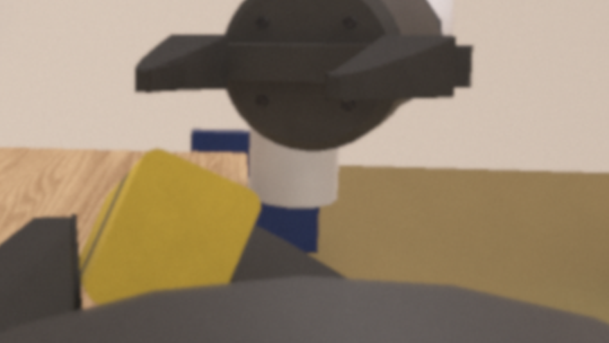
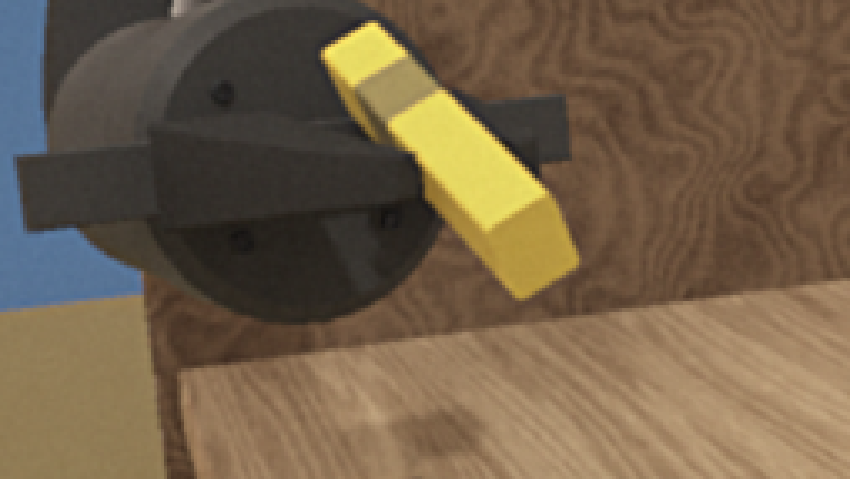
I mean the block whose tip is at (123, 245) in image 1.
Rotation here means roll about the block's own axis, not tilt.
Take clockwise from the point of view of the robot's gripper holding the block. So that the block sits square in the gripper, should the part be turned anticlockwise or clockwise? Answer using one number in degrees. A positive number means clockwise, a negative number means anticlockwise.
-26

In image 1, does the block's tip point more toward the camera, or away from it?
away
